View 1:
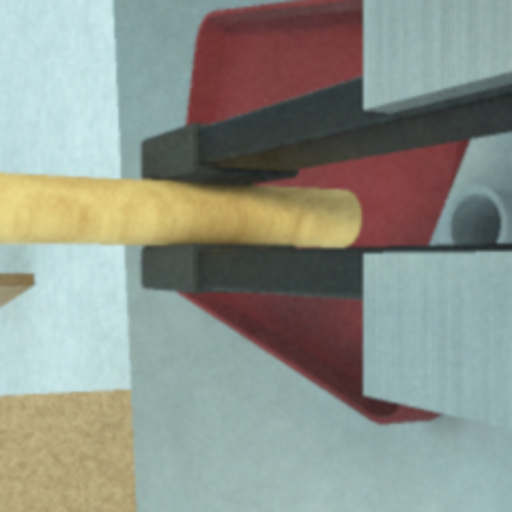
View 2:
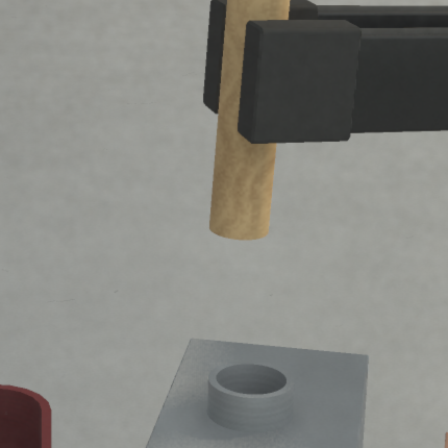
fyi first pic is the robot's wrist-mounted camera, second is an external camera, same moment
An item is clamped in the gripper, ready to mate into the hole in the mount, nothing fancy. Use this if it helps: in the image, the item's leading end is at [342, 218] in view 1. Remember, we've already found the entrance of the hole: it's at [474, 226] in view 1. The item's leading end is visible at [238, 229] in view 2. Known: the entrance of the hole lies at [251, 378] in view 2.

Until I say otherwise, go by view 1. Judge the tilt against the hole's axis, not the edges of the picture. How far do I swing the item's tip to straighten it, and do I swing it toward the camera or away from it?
2°, toward the camera

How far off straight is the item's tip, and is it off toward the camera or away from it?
2°, away from the camera

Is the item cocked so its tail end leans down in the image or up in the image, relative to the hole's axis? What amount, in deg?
1 degree down

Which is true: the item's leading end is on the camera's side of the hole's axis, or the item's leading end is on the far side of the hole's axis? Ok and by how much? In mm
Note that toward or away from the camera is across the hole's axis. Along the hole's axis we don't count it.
4.3 mm to the far side

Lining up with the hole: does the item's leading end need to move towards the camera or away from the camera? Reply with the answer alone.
Towards
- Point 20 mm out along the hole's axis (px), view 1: [410, 222]
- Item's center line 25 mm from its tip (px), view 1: [249, 215]
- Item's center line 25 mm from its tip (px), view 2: [248, 118]
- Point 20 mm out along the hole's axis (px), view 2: [255, 295]
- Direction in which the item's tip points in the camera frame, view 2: [-0.06, 0.95, 0.29]
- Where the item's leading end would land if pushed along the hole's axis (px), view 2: [232, 380]
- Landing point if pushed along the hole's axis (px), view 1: [461, 225]

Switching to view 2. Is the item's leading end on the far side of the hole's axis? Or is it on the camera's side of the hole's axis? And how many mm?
1.3 mm to the camera's side

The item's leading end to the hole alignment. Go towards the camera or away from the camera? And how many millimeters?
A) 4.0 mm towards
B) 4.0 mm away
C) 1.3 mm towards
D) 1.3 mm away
D
